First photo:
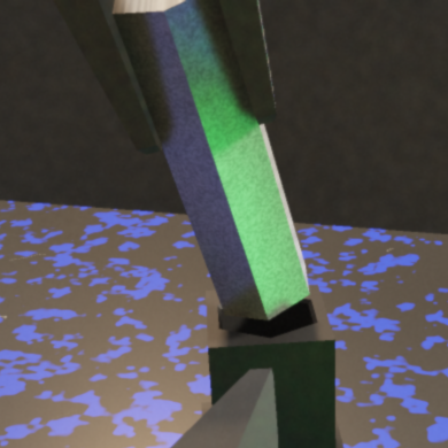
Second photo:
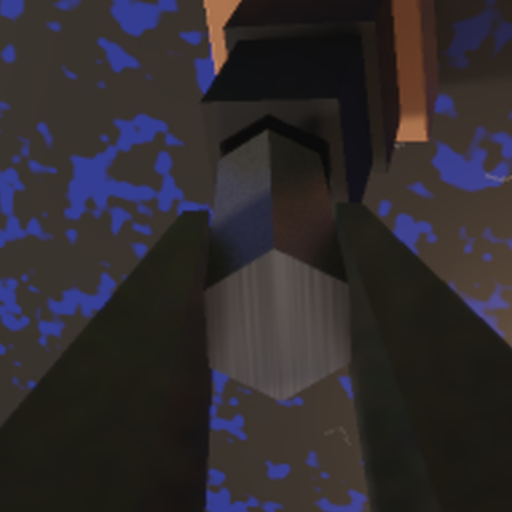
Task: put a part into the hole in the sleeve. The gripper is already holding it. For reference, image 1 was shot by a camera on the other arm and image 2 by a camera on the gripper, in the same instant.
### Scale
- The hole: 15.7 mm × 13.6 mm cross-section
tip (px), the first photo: (265,289)
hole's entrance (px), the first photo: (266,313)
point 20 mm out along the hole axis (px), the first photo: (261,186)
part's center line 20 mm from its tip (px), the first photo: (228,176)
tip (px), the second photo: (270,184)
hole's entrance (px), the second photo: (276,170)
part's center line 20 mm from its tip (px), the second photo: (273,233)
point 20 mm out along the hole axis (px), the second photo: (242,250)
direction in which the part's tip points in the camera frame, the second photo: [0.05, -0.26, 0.96]
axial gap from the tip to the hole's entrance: 4 mm
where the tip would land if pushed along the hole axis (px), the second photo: (277,170)
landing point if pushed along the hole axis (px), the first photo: (266,313)
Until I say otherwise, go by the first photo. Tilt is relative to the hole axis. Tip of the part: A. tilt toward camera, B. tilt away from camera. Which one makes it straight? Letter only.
A
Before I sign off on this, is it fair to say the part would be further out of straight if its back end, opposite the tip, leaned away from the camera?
No
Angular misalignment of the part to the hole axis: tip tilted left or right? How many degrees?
right, 13.1 degrees
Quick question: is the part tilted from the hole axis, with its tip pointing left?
no
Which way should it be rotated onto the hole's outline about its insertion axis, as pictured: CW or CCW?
CCW
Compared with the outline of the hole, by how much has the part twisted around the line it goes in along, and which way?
Clockwise, 2.9°.
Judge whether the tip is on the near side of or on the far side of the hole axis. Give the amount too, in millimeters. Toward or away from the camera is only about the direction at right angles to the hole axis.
0 mm
